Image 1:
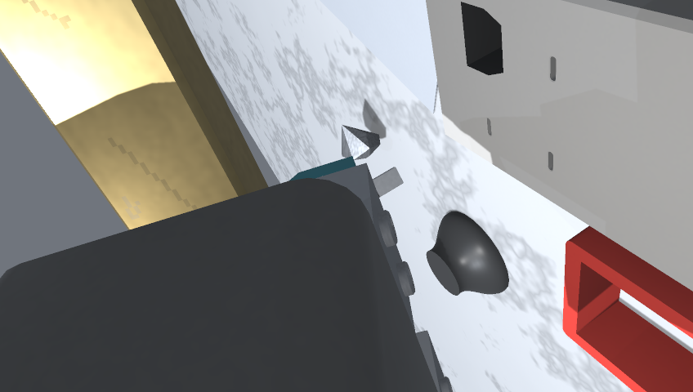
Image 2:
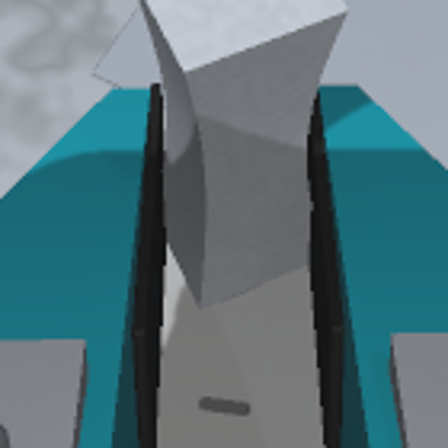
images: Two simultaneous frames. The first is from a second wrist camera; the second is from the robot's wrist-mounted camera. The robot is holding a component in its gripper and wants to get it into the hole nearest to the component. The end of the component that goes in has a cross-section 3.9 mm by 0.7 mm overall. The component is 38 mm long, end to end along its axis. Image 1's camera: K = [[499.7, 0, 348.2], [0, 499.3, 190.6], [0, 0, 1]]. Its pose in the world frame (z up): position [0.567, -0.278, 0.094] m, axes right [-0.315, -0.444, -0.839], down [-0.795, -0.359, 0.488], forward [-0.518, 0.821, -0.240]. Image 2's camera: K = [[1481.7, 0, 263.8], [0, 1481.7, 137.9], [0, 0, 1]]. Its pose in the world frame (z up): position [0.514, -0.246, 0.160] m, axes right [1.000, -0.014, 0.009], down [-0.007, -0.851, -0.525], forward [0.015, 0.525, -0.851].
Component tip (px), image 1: (399, 174)
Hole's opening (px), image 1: (488, 127)
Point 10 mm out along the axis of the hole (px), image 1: (452, 148)
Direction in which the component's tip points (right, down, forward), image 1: [0.84, -0.49, 0.24]
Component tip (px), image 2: (238, 291)
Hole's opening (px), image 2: (224, 405)
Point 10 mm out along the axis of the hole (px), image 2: (223, 360)
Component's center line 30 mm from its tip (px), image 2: (235, 65)
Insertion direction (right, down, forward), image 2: [-0.01, 0.53, 0.85]
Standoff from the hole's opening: 23.9 mm
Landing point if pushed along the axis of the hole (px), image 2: (240, 408)
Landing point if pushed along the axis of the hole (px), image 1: (488, 122)

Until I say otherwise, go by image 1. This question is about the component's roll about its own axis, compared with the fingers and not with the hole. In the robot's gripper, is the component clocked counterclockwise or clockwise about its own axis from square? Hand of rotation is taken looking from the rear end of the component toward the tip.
Counterclockwise

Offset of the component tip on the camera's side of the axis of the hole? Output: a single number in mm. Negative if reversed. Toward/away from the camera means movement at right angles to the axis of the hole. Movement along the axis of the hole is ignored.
1.0

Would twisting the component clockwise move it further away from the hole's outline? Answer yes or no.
No

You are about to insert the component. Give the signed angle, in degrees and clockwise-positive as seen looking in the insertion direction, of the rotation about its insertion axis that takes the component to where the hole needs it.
+33.5°
